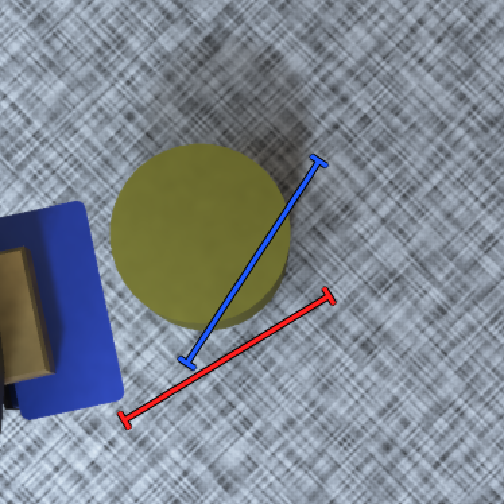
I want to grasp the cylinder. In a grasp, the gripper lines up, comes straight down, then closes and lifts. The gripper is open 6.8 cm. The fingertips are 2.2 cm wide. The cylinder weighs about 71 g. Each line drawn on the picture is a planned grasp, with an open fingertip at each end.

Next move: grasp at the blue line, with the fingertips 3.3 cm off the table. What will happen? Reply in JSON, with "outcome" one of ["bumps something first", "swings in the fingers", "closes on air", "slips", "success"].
{"outcome": "success"}
